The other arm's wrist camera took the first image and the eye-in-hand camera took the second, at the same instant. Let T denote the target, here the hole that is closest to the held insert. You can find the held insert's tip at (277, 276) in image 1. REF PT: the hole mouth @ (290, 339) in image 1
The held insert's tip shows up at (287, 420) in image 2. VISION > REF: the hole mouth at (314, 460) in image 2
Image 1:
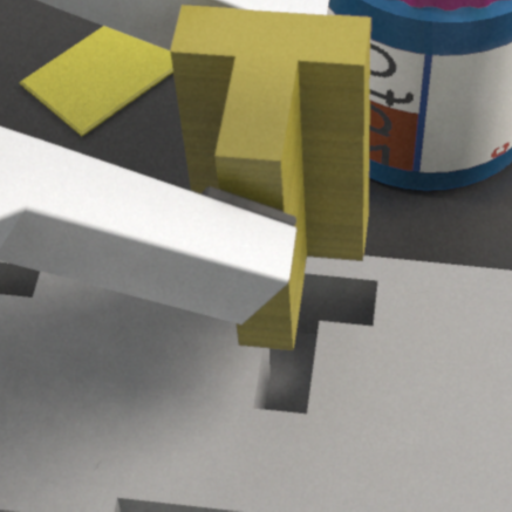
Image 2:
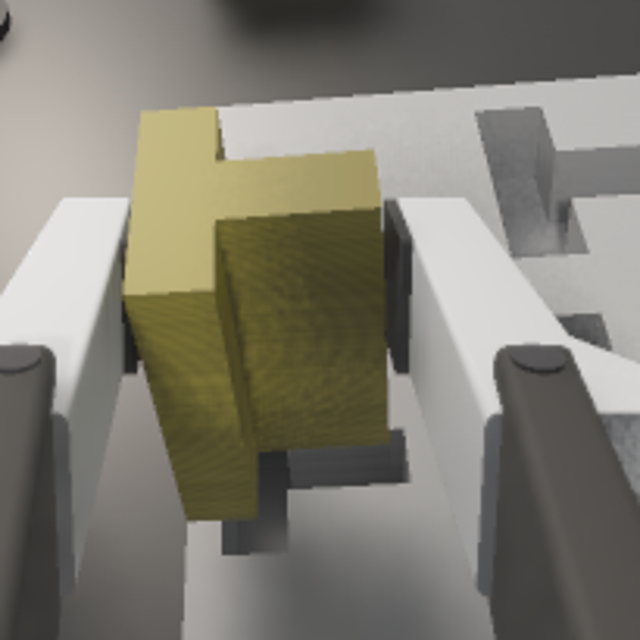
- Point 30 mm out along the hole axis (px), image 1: (289, 246)
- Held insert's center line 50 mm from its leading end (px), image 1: (262, 87)
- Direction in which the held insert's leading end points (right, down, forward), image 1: [0.02, 0.63, 0.77]
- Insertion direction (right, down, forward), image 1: [-0.01, 0.63, 0.78]
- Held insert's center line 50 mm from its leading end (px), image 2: (255, 194)
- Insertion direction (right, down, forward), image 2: [0.10, 0.78, 0.62]
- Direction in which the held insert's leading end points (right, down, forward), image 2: [0.11, 0.76, 0.65]
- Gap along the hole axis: 16 mm
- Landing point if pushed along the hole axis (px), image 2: (295, 476)
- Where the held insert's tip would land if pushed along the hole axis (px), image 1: (278, 323)

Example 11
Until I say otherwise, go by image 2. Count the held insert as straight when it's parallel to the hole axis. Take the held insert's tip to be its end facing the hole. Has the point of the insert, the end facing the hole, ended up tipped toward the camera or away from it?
Away from it

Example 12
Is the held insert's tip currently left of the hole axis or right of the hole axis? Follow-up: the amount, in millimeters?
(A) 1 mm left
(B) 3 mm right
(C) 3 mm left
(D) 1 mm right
C

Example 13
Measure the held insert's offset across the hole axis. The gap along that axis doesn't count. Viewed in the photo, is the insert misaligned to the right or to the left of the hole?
Left

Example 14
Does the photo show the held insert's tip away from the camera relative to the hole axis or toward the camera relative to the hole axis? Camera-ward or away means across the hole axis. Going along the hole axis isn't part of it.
Toward

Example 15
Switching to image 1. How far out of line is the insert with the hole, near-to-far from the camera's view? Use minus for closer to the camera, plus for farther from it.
+4 mm

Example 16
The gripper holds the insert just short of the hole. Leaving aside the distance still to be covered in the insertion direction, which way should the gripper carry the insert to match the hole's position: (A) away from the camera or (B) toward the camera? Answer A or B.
B
